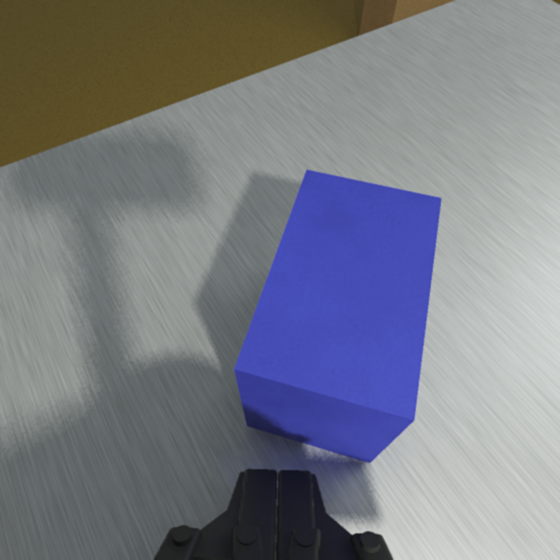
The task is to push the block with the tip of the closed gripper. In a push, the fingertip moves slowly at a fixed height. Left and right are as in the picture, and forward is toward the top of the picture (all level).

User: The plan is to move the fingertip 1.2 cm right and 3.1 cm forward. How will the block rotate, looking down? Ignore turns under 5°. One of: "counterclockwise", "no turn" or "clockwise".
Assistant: no turn
